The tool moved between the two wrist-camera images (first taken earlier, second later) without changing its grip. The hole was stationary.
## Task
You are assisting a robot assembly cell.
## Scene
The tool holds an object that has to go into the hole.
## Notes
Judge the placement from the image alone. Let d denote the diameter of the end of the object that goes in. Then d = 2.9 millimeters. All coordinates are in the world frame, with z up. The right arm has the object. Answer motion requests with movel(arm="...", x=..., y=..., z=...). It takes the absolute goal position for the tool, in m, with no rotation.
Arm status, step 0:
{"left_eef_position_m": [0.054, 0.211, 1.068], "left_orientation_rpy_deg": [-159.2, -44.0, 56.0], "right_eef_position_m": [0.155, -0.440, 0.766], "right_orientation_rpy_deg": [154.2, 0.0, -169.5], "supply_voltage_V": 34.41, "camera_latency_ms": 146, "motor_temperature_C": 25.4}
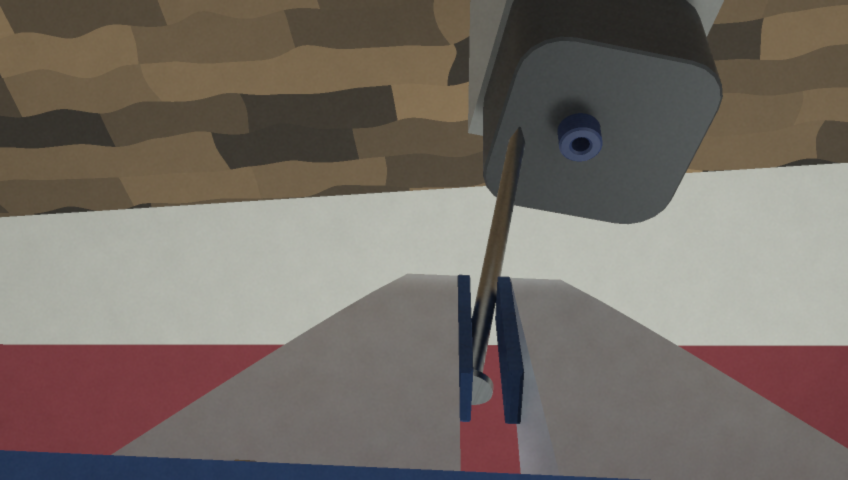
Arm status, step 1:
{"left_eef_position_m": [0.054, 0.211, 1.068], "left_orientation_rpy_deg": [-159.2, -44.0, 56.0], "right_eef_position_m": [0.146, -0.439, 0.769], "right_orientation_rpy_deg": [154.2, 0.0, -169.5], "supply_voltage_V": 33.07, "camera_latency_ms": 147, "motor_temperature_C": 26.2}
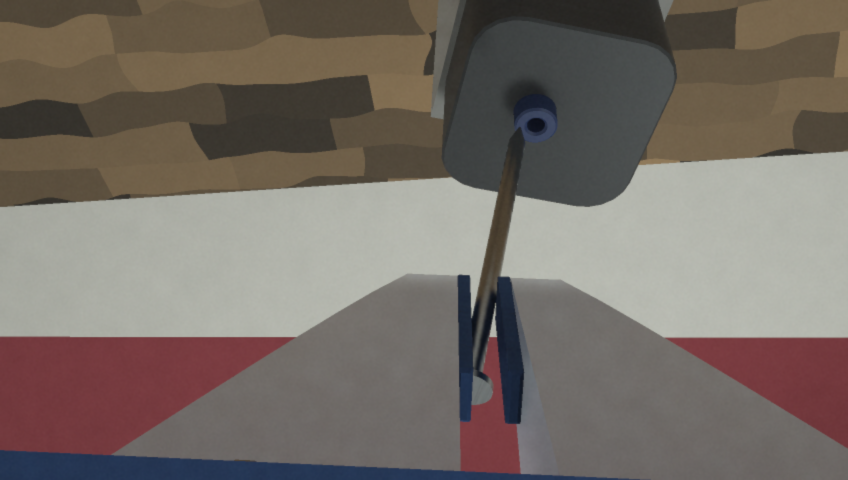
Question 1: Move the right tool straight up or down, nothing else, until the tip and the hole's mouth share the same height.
movel(arm="right", x=0.146, y=-0.439, z=0.762)
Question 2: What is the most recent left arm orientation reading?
[-159.2, -44.0, 56.0]
